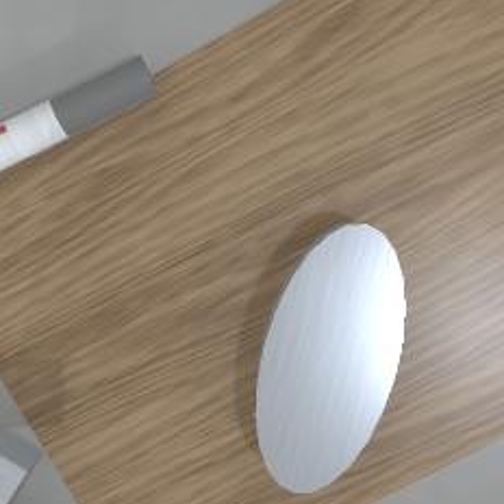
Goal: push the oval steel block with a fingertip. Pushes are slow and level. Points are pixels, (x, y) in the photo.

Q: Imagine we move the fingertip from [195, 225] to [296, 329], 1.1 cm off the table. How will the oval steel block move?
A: It slides along with almost no turn.
